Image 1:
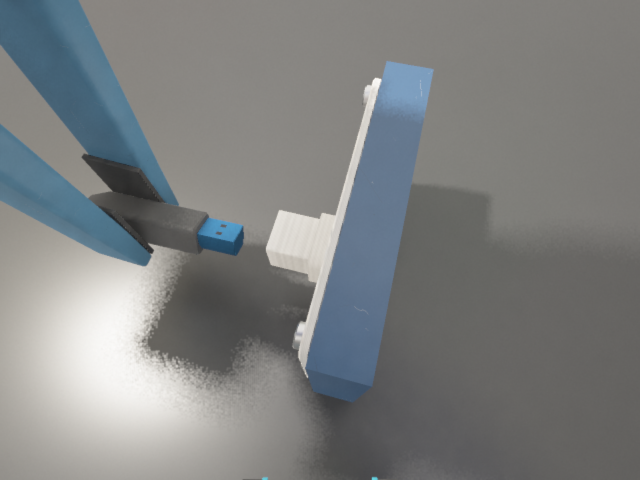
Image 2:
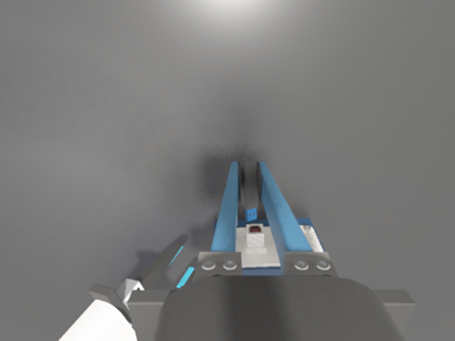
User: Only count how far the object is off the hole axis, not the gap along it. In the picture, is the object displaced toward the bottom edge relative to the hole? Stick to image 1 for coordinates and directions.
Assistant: Yes
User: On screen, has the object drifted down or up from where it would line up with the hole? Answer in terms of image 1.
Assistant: Down
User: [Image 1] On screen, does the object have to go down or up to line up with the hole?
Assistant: Up
